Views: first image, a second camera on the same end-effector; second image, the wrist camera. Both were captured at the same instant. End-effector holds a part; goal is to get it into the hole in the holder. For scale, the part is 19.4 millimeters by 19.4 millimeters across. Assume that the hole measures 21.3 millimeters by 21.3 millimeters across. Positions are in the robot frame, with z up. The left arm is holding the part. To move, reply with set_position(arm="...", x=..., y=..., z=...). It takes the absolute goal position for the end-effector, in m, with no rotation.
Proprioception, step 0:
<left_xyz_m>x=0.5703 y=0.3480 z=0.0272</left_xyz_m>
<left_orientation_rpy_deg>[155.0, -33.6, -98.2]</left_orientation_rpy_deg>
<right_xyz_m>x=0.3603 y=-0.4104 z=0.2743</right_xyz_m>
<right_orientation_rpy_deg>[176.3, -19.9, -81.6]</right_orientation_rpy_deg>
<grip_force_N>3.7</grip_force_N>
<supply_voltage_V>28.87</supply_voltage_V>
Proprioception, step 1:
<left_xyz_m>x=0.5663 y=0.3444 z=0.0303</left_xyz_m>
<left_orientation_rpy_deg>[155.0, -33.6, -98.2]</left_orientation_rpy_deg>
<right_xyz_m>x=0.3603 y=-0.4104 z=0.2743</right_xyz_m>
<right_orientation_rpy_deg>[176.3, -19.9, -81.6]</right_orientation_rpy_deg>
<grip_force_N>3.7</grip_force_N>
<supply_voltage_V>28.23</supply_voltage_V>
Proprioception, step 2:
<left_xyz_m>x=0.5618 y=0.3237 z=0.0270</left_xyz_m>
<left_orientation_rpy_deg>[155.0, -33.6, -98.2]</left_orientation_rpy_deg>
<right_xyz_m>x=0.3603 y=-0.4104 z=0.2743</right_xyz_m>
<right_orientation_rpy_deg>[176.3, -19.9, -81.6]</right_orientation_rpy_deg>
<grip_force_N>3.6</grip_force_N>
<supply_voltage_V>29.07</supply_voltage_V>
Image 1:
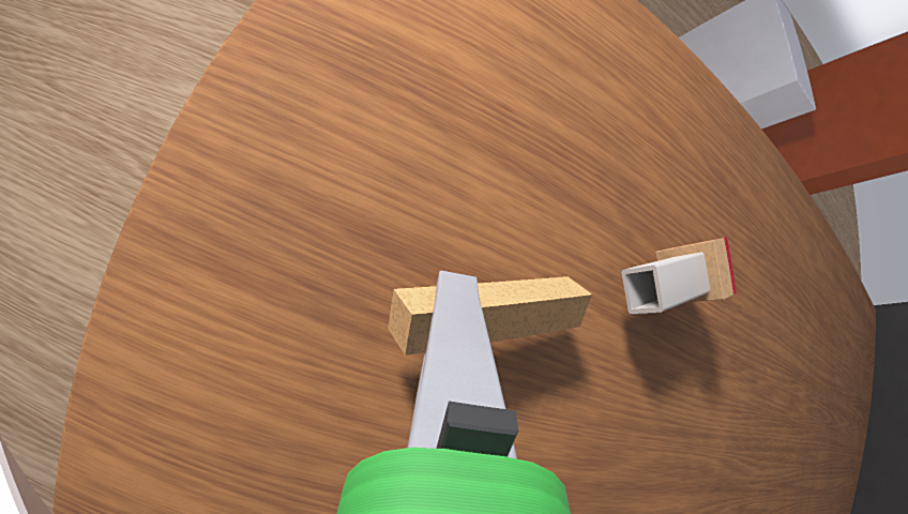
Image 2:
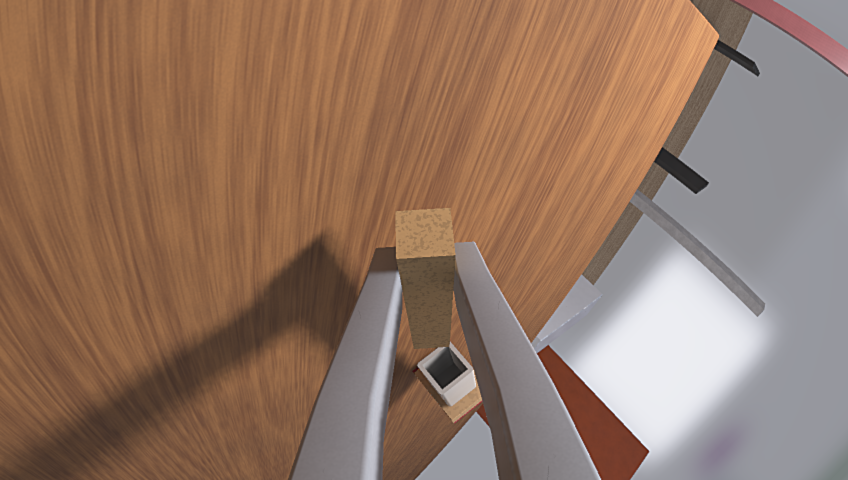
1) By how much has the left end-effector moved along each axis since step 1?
x=-0.0045 y=-0.0207 z=-0.0033
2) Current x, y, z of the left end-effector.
x=0.5618 y=0.3237 z=0.0270
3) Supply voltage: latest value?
29.07 V
